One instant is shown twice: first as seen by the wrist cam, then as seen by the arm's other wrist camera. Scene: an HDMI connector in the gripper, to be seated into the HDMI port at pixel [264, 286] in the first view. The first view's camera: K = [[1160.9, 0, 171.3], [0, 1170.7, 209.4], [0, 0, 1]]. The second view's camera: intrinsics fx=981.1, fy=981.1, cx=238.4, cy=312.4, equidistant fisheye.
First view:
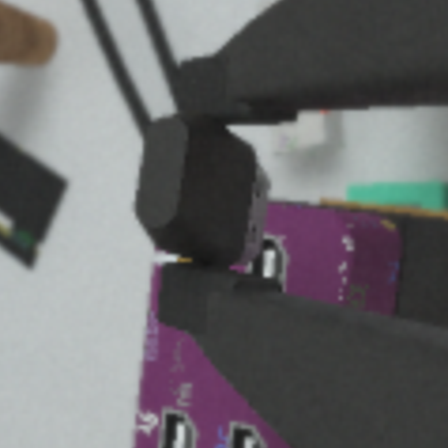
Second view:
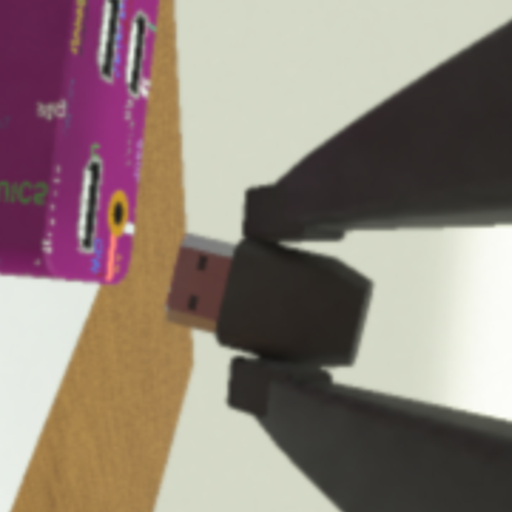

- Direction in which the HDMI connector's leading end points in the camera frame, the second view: [-0.93, -0.24, 0.29]
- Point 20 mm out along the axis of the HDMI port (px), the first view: [212, 291]
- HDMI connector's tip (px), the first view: [251, 215]
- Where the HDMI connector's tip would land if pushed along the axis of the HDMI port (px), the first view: [295, 218]

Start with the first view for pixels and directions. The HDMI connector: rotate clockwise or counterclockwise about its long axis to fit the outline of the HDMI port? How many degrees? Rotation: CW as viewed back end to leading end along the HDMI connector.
1 degree clockwise
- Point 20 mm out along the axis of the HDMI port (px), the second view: [203, 210]
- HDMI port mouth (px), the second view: [89, 204]
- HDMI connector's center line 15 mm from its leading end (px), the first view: [209, 195]

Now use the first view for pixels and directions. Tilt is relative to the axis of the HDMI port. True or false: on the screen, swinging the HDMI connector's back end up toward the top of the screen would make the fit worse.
True

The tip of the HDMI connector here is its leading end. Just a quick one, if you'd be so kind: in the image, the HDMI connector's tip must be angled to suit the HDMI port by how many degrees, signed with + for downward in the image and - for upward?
-9°
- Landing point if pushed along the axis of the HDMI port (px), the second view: [72, 268]
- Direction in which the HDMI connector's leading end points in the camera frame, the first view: [0.41, 0.17, 0.89]

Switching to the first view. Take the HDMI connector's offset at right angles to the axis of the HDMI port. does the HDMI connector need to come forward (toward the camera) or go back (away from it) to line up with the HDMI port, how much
back, 5.4 mm
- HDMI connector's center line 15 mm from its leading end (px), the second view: [268, 300]
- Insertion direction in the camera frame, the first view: [0.43, 0.02, 0.90]
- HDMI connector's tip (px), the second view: [177, 277]
